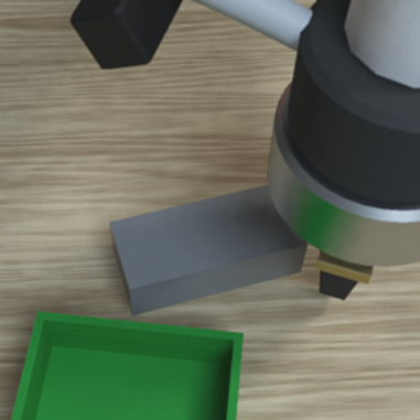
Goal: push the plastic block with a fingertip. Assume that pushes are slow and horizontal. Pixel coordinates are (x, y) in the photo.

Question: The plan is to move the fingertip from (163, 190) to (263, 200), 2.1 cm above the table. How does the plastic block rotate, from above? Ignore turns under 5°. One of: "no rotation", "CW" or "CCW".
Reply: CW
